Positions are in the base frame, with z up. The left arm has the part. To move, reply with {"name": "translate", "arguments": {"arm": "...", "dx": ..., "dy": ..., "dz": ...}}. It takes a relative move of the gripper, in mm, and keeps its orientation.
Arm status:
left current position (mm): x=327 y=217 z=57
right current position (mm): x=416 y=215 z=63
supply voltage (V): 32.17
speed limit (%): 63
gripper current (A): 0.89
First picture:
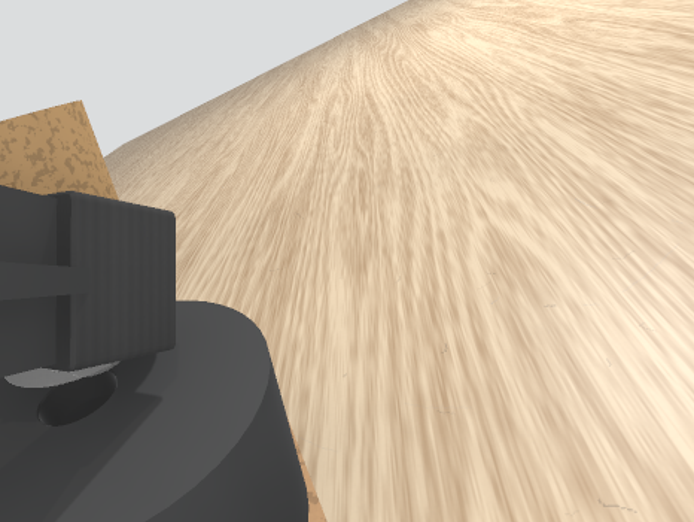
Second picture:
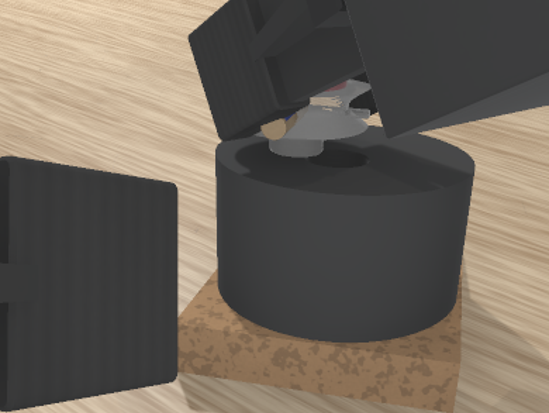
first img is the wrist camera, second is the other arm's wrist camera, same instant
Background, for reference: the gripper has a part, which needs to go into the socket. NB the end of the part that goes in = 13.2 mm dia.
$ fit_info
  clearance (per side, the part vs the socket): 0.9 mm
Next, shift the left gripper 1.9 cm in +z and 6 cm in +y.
{"name": "translate", "arguments": {"arm": "left", "dx": 0, "dy": 60, "dz": 19}}
